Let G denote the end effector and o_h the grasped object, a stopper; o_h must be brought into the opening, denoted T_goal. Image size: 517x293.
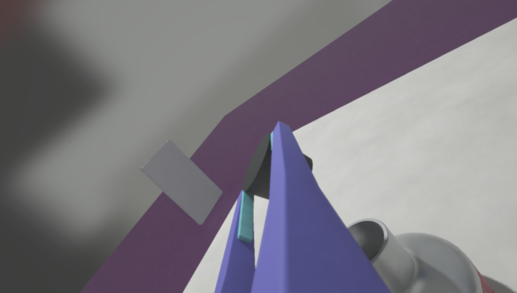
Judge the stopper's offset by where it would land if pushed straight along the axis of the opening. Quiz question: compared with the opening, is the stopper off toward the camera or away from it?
Away from it
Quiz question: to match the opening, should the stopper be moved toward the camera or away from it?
Toward it
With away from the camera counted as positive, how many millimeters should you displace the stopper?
-6.4 mm
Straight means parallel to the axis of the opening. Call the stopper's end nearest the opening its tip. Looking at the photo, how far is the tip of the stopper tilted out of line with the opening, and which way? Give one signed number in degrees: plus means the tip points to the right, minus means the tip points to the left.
24°
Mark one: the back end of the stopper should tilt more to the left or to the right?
right
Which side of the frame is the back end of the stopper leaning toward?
Left
